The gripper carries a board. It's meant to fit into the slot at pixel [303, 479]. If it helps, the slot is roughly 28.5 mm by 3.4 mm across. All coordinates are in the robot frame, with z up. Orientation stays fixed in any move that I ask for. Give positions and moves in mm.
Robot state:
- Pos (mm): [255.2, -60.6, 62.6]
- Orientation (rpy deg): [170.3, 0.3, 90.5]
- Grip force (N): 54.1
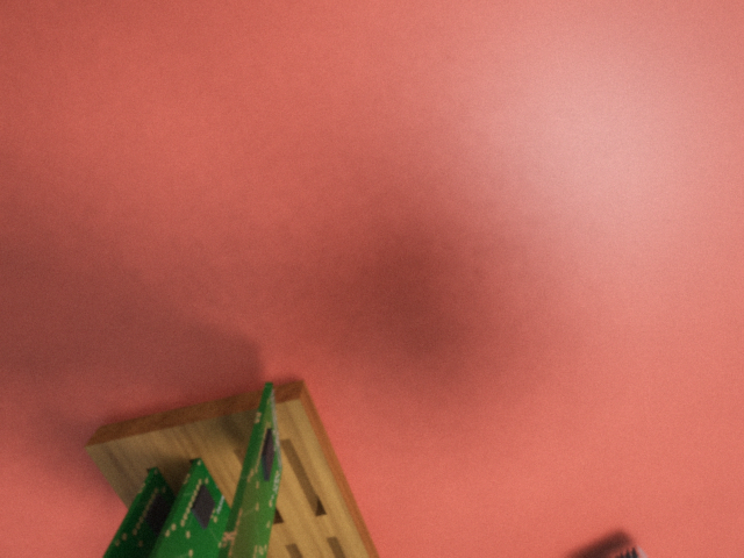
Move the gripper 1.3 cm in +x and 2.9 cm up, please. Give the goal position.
[268.2, -60.6, 91.6]

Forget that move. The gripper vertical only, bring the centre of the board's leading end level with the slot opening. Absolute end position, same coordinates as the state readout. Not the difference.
[255.2, -60.6, 58.5]

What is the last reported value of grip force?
54.1 N
